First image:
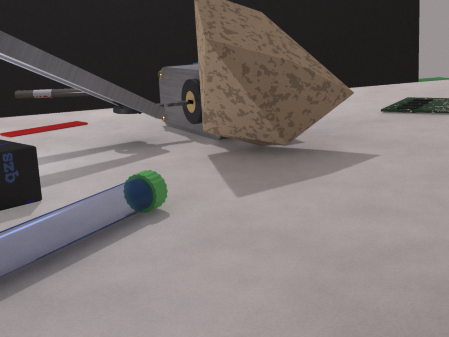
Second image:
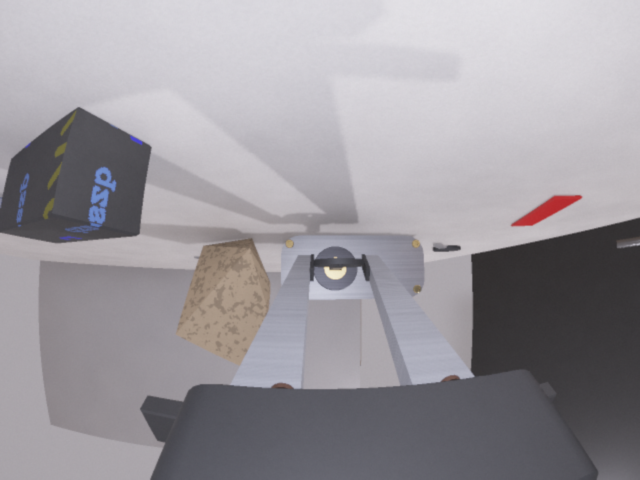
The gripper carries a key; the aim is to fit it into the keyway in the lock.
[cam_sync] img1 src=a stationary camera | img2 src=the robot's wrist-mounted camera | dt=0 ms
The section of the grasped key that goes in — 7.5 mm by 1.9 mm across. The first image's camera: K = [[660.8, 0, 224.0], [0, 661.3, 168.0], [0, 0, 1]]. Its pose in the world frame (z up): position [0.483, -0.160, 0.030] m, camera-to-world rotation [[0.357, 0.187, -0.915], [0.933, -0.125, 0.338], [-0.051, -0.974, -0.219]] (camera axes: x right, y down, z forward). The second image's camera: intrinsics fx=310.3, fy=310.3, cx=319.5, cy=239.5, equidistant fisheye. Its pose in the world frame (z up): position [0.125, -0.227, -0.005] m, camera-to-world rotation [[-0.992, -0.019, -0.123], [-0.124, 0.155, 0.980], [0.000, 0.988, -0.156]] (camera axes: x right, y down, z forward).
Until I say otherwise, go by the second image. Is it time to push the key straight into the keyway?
Yes. It's lined up and straight, so slide it straight in.
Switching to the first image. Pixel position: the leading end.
(188, 102)
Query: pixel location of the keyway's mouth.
(190, 101)
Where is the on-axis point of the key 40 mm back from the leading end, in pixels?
(127, 109)
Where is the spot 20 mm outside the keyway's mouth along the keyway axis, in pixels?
(160, 105)
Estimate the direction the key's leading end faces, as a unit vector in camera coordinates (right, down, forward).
[0.88, -0.15, 0.45]
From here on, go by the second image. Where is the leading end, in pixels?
(335, 267)
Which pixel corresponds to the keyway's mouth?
(335, 268)
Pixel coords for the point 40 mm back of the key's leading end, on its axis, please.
(339, 262)
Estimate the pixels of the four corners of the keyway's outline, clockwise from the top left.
(328, 266), (341, 266), (341, 270), (328, 270)
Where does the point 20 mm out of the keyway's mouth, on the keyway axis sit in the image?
(337, 266)
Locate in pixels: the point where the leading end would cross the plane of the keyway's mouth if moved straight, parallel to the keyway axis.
(335, 268)
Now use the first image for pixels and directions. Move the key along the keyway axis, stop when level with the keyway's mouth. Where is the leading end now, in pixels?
(190, 102)
